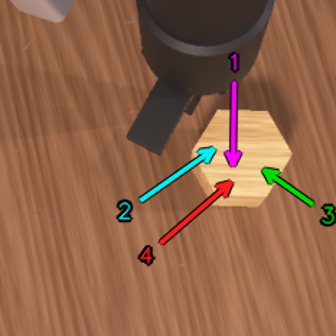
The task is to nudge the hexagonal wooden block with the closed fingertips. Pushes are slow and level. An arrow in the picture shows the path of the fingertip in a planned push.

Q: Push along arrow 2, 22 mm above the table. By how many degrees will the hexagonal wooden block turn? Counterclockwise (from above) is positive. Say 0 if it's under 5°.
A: -31
